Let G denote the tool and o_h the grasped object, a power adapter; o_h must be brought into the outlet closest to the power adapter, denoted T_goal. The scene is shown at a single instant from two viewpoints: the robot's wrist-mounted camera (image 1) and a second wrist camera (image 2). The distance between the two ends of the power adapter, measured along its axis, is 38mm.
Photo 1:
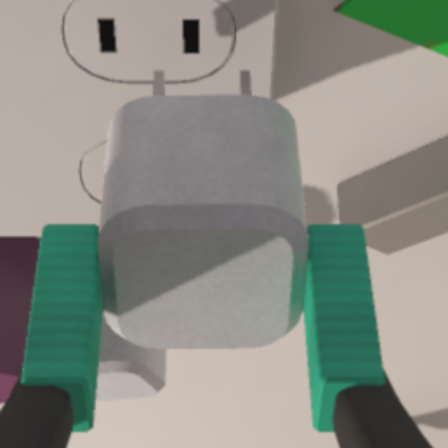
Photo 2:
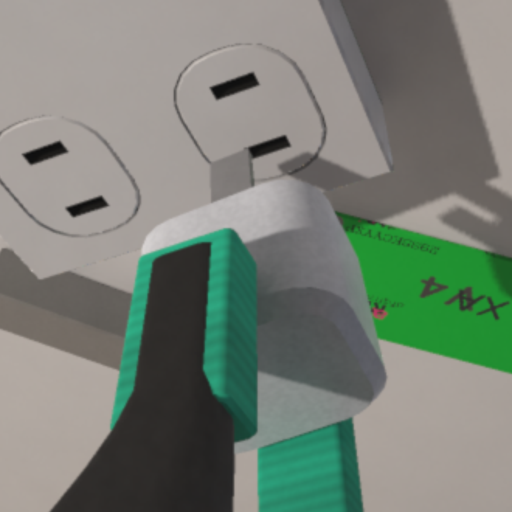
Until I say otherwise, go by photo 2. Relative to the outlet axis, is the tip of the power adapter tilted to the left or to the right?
left
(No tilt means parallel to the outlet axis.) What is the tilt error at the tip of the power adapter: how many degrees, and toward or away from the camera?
2° away from the camera
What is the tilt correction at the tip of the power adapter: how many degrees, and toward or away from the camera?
2° toward the camera
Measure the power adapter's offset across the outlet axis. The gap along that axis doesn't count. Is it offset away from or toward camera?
Away
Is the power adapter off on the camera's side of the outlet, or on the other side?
the other side
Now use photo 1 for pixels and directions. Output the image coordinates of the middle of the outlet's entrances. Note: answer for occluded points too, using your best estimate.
[149, 36]
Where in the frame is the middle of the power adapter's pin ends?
[202, 84]
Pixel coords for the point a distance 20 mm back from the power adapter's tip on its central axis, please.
[202, 183]
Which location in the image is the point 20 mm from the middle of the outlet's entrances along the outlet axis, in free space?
[143, 138]
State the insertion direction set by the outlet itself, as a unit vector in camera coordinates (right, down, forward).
[0.01, -0.68, 0.74]
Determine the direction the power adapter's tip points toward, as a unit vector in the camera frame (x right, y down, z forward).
[-0.01, -0.60, 0.80]
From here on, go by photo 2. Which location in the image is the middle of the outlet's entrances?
[251, 117]
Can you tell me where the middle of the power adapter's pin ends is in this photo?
[247, 186]
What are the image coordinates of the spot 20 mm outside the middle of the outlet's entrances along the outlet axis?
[246, 202]
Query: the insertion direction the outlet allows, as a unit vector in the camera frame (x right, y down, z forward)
[-0.01, -0.62, 0.79]
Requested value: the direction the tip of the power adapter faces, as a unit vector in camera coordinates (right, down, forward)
[-0.10, -0.59, 0.80]
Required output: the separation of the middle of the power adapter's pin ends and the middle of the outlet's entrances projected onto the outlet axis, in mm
6.2 mm
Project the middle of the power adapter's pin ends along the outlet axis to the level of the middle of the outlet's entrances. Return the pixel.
[249, 162]
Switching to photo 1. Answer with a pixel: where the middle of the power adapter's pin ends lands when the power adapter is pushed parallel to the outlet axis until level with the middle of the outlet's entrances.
[202, 54]
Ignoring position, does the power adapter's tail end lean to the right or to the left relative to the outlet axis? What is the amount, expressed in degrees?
0 deg
